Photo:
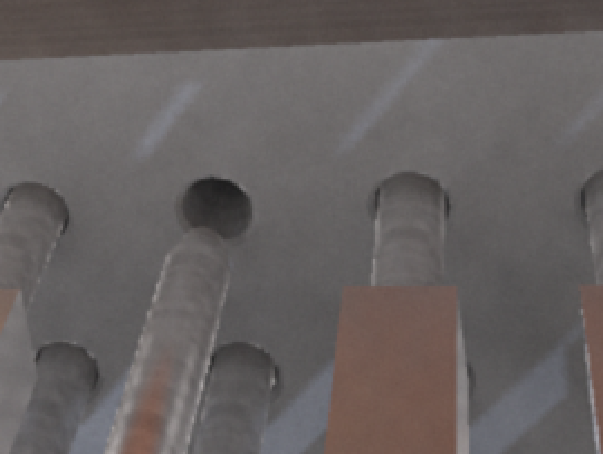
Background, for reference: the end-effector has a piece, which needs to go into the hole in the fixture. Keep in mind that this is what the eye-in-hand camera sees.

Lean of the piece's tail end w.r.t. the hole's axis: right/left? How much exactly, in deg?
1° left

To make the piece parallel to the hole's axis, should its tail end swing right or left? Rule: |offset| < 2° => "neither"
neither

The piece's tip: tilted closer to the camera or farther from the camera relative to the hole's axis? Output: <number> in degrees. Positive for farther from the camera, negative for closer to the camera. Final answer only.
-2

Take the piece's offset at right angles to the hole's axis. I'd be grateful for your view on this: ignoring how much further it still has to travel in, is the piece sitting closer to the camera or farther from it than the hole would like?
farther

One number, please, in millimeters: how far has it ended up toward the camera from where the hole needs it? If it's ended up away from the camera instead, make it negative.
-1.5 mm

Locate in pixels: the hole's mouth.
[216, 211]

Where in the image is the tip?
[204, 245]

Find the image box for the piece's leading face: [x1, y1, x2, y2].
[183, 227, 225, 264]

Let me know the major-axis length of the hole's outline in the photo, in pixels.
73

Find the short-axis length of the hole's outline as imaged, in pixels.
61

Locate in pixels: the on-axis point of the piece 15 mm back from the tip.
[175, 345]

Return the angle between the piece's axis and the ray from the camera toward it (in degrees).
36

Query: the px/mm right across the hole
10.3

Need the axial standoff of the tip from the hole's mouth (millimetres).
4.0

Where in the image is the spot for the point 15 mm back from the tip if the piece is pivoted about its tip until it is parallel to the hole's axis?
[179, 341]
